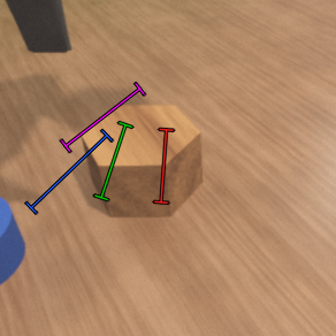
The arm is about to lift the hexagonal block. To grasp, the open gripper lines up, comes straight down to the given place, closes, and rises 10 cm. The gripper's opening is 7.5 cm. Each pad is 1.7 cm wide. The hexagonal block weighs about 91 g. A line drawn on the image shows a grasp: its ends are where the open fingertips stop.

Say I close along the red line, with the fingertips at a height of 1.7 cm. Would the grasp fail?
No
